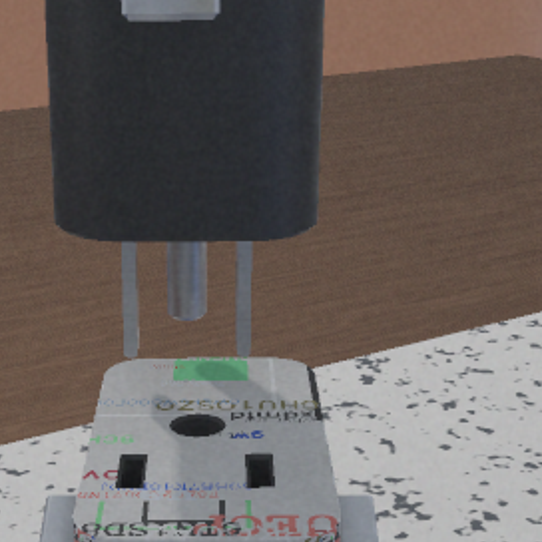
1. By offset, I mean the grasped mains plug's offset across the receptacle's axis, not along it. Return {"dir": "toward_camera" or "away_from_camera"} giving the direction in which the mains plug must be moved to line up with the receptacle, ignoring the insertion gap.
{"dir": "toward_camera"}
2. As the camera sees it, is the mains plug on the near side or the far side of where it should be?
the far side
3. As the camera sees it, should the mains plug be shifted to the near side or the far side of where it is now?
the near side
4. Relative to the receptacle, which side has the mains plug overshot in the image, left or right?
Left
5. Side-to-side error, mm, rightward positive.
-1 mm
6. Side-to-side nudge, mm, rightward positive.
1 mm
